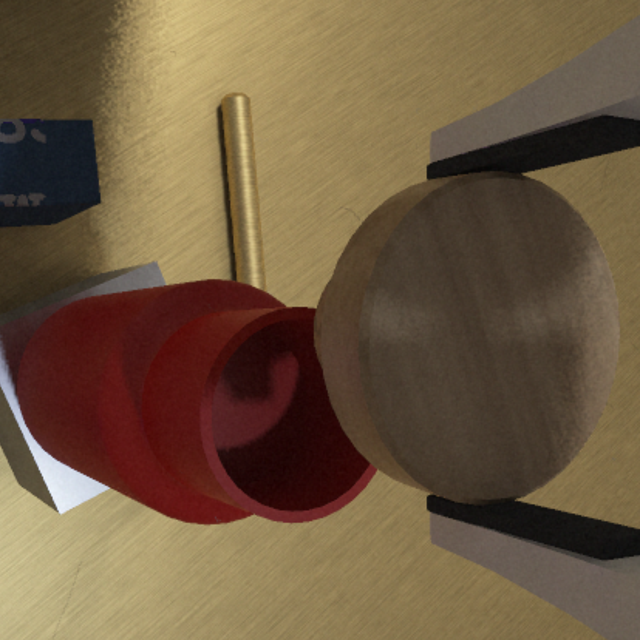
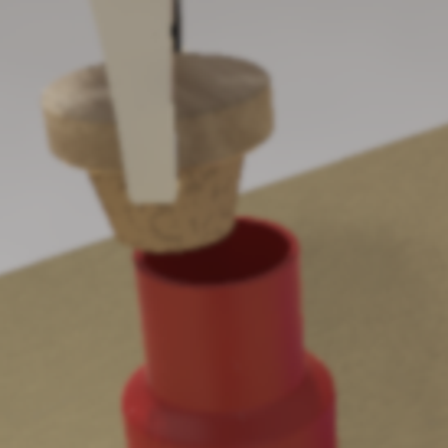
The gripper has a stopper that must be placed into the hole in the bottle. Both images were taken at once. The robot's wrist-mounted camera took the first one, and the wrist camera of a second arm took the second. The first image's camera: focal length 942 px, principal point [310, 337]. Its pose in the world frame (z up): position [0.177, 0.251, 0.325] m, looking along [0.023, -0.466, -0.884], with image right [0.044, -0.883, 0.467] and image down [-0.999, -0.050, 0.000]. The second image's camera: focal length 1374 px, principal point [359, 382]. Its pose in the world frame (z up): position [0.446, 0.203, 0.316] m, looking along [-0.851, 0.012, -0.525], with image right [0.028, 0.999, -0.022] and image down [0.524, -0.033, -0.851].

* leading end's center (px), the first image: [379, 328]
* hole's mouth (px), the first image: [301, 414]
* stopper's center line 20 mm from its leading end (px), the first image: [454, 335]
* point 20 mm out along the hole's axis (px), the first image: [360, 424]
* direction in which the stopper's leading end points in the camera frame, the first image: [-0.49, -0.06, 0.87]
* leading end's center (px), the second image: [174, 227]
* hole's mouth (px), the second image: [216, 250]
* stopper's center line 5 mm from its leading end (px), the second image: [171, 205]
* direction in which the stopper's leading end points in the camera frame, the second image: [0.05, 0.88, 0.48]
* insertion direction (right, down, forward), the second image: [0.02, 0.85, 0.52]
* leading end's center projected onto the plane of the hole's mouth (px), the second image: [179, 282]
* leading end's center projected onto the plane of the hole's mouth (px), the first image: [340, 329]

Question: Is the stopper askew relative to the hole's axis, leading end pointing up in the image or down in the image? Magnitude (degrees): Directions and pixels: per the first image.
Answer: up, 3°

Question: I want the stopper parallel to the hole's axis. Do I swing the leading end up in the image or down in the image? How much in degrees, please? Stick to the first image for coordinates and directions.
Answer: down, 3°

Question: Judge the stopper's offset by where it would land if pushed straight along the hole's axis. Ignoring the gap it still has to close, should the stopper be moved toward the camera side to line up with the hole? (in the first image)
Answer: Yes

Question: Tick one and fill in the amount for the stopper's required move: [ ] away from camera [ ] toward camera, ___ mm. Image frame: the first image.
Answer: Toward camera, 6.6 mm

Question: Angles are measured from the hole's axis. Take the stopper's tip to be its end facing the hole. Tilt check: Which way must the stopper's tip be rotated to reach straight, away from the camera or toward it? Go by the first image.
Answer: The tip must be rotated 2° away from the camera.

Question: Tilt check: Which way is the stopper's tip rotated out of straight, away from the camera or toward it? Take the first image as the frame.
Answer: The tip is rotated 2° toward the camera.
